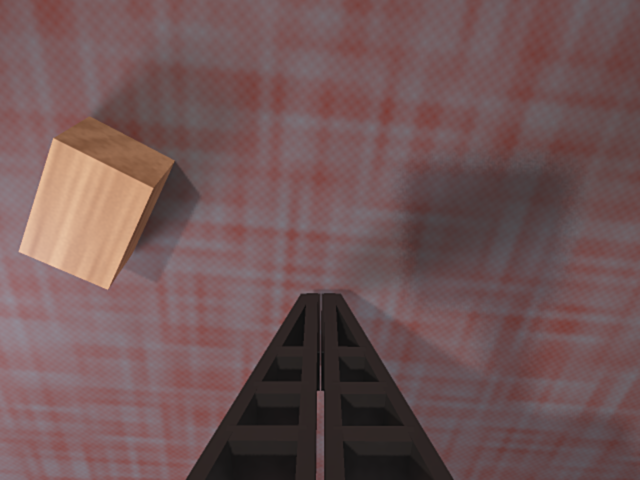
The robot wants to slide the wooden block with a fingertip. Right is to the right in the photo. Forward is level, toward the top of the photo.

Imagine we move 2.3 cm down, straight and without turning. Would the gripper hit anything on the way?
Yes.

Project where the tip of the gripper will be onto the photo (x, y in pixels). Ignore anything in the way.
[321, 266]

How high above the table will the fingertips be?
-1.4 cm

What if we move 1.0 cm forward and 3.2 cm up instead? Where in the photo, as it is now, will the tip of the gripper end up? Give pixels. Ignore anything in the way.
[320, 372]

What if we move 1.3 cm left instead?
[273, 311]
